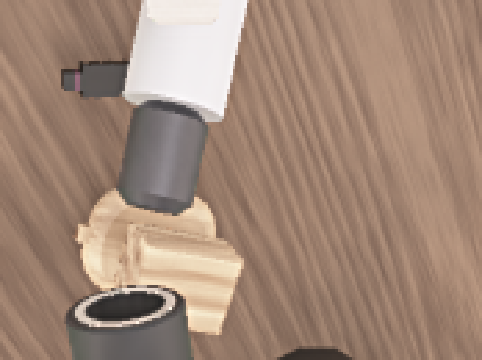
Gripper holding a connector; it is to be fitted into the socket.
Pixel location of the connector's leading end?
(152, 209)

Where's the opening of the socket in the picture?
(125, 306)

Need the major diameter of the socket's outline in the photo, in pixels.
82

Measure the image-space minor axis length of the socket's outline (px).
30

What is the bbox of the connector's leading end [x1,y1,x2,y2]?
[125, 203, 178, 215]

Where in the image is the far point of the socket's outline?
(123, 292)

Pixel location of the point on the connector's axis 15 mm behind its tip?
(174, 100)

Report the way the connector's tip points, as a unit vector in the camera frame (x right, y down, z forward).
[-0.21, 0.98, 0.03]

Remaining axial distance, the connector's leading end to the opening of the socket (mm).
11.9 mm

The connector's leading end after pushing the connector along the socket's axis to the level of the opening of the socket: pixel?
(163, 291)

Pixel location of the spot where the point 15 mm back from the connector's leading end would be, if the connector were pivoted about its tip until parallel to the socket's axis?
(136, 97)

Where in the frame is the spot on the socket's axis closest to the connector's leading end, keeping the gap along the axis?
(111, 222)

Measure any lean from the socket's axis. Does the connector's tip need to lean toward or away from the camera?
It needs to lean away from the camera.

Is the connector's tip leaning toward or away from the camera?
It's leaning toward the camera.

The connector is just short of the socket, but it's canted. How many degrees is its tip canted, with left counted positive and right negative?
+20.2°

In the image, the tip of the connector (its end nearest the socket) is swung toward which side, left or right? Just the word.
left

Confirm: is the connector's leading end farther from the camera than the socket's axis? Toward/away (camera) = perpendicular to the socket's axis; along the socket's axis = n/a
Yes

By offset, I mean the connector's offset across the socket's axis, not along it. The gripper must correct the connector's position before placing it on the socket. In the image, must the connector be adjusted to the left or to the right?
To the left

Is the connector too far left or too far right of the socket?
right
